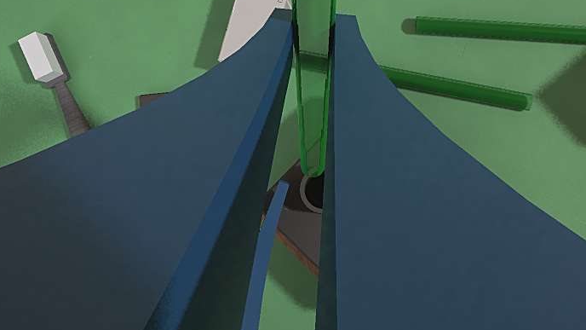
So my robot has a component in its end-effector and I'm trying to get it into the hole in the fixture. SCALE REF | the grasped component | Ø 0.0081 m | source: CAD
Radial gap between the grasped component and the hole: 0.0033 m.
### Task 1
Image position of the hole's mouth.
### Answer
(323, 189)
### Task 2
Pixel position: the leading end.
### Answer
(312, 166)
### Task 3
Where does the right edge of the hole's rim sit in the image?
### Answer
(343, 189)
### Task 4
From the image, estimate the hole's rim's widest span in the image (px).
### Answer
39
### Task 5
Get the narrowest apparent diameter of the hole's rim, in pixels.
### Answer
38
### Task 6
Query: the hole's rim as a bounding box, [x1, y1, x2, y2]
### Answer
[304, 170, 342, 208]
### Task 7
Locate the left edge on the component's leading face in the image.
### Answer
(300, 165)
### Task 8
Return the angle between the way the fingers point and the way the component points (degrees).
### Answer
49
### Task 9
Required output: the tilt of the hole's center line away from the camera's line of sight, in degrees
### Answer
3
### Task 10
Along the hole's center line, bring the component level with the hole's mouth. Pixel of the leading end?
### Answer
(312, 172)
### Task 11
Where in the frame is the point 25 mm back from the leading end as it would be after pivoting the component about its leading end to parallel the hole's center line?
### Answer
(313, 158)
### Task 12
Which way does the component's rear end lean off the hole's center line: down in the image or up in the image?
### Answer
Up
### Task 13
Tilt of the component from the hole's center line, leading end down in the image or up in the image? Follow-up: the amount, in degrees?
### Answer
12 deg down
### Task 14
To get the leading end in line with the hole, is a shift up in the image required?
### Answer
No
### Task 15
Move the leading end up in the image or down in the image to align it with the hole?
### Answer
Down
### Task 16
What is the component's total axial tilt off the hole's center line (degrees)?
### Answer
12
